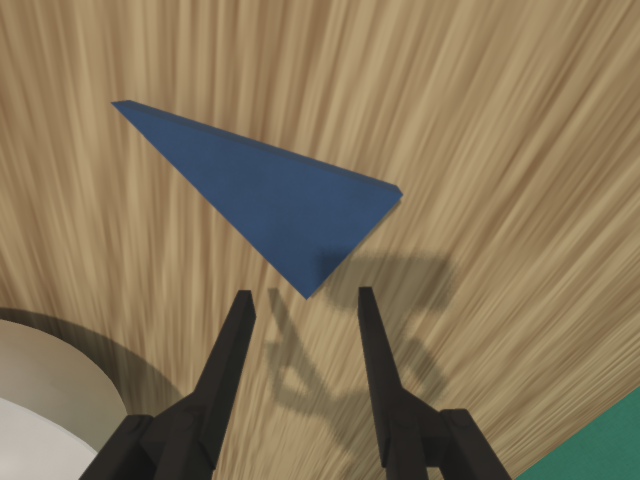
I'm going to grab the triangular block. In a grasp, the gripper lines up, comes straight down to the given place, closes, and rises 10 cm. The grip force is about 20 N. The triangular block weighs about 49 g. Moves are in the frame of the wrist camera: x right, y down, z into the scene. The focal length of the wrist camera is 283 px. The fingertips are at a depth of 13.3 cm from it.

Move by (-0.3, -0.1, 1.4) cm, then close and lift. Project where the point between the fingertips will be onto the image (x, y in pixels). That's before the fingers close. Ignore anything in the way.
(301, 294)

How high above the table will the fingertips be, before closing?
1.8 cm

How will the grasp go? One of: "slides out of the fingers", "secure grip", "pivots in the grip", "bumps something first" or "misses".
misses

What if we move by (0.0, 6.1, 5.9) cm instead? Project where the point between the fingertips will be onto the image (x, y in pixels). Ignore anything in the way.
(310, 373)
